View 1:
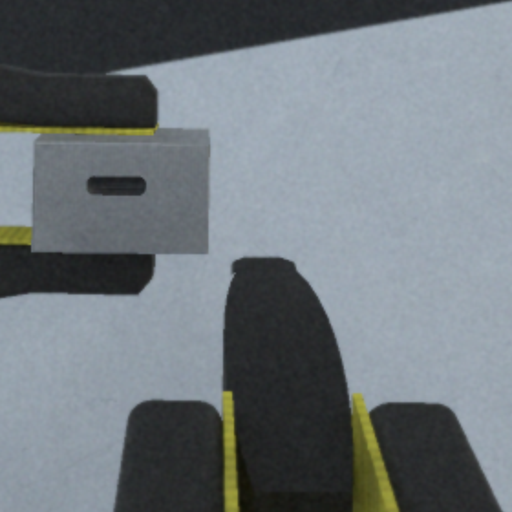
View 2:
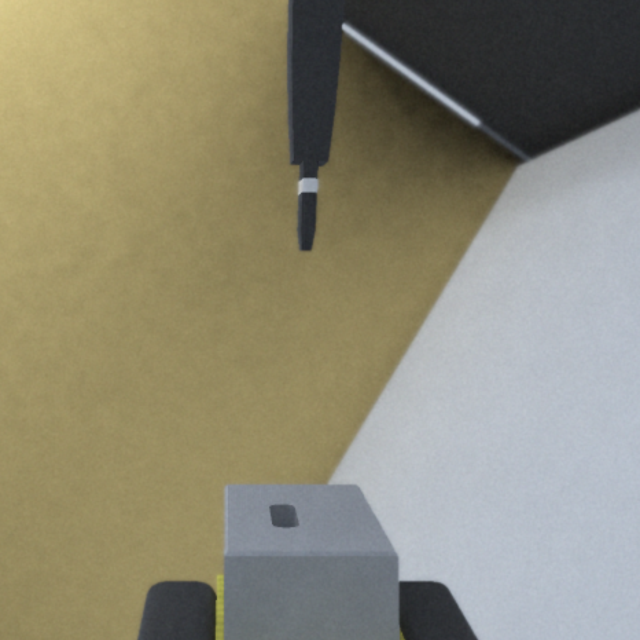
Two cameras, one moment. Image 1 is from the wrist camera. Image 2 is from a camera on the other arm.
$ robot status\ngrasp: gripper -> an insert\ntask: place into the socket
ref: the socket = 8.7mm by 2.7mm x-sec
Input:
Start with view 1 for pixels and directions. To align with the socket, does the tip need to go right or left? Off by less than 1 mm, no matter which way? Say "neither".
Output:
left
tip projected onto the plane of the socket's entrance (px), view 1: (253, 215)
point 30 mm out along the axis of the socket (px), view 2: (282, 227)
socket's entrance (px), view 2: (283, 515)
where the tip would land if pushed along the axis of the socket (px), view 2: (306, 471)
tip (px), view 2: (305, 251)
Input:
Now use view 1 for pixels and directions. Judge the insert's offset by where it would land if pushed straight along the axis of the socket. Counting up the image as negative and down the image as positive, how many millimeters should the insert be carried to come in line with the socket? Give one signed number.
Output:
-4.4 mm
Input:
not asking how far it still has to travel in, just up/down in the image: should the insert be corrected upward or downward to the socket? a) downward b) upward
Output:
b
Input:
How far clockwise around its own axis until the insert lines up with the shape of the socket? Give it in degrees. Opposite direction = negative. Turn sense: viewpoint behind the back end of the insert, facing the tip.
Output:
0
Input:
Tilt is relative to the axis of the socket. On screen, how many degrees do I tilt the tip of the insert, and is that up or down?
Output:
3°, down
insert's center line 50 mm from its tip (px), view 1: (289, 435)
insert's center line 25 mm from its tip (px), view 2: (313, 55)
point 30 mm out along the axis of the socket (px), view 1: (99, 231)
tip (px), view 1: (262, 262)
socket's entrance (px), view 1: (116, 185)
